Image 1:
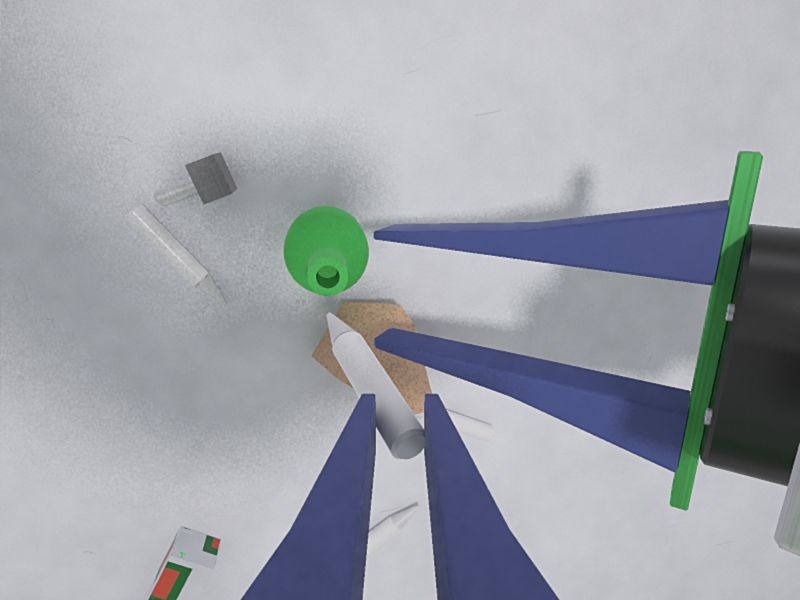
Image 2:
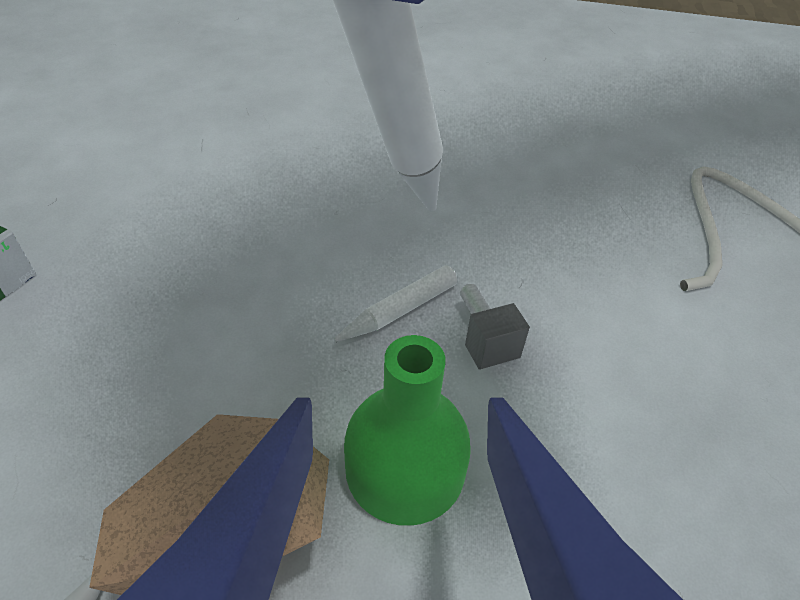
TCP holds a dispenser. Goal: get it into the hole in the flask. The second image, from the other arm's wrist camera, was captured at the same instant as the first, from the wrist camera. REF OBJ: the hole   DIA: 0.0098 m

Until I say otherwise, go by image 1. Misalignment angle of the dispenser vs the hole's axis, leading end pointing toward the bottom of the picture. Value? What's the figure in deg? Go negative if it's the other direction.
-14

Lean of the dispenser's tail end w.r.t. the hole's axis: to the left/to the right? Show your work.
Leading end at (329, 315)
50 mm back along its center line: (390, 413)
If it were straight, that would be at (332, 380)
The difference has a component of 58.3 px to the right
At about 3.96 px/mm, that's 58.3 / 3.96 = 14.7 mm
Its tail end leans asin(14.7 / 50) = 17° that way, so its leading end points to the left
So: Right

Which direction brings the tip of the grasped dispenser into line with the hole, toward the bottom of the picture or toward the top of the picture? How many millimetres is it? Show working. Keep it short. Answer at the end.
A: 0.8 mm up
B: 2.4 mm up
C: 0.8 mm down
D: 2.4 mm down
Leading end at (329, 315), hole at (327, 277)
Gap along the axis ≈ 51.5 mm
Pushed straight in, it lands at (327, 275)
Its miss has a component of 1.8 px toward the top of the picture
Scale that way ≈ 2.35 px/mm
Offset = 1.8 / 2.35 = 0.8 mm
So: C
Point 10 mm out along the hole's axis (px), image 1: (328, 283)
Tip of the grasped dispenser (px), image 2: (432, 207)
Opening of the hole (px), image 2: (415, 358)
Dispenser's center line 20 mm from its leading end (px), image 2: (414, 145)
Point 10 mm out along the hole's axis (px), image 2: (417, 335)
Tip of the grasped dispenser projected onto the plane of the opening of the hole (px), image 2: (417, 358)
